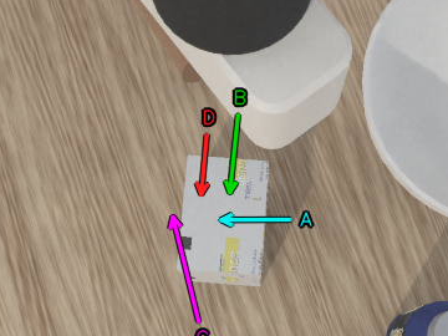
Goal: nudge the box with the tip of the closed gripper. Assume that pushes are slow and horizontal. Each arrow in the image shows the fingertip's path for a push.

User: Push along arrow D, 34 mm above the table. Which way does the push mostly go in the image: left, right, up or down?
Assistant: down

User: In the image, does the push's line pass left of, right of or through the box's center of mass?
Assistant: Left of it

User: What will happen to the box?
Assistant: It slides, and turns counterclockwise by about 20° (seen from above).
